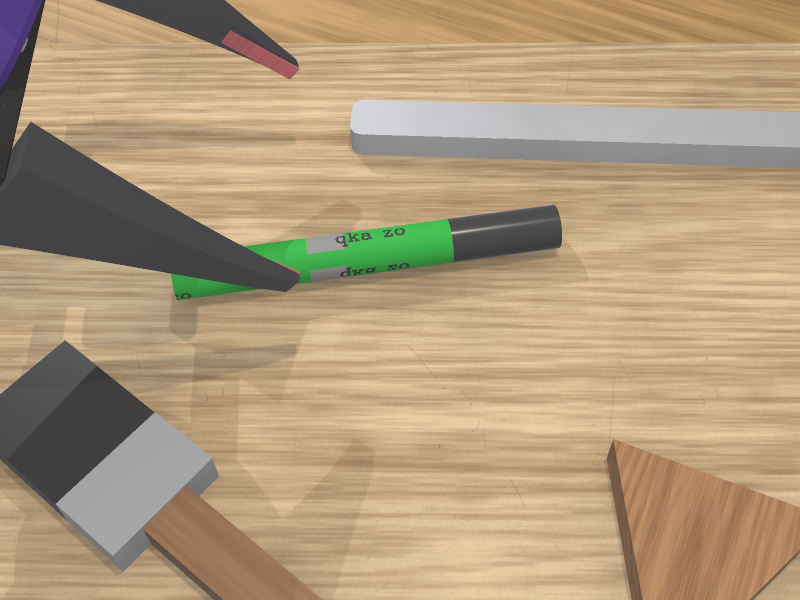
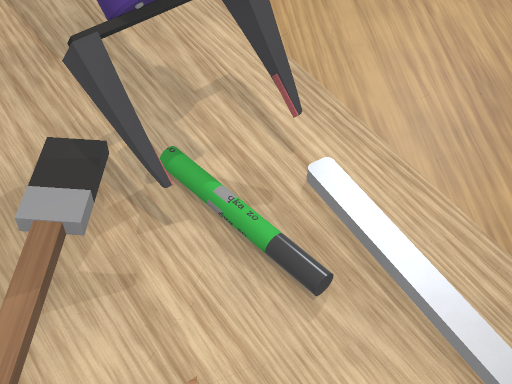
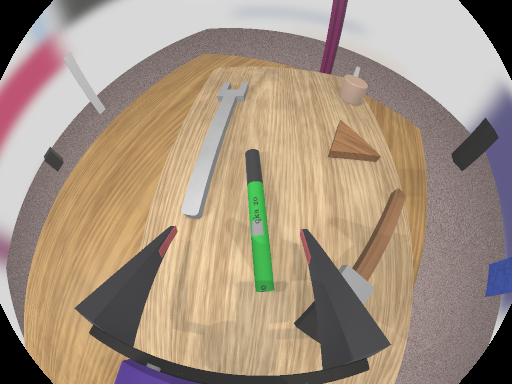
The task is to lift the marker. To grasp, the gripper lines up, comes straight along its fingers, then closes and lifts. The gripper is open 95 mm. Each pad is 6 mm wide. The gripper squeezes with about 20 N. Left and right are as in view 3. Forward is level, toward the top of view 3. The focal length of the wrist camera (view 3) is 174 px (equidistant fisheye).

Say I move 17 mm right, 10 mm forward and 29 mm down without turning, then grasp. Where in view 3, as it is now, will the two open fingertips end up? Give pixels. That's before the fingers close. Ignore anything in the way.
(207, 226) and (310, 227)

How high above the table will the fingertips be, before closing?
9 mm

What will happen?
It's held firmly, and lifts cleanly.

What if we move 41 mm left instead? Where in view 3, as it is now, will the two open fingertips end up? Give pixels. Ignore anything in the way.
(137, 225) and (243, 232)

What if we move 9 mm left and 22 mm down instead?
(178, 233) and (284, 237)

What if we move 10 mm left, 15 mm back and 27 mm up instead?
(144, 238) and (295, 247)

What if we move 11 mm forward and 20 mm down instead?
(187, 222) and (293, 224)
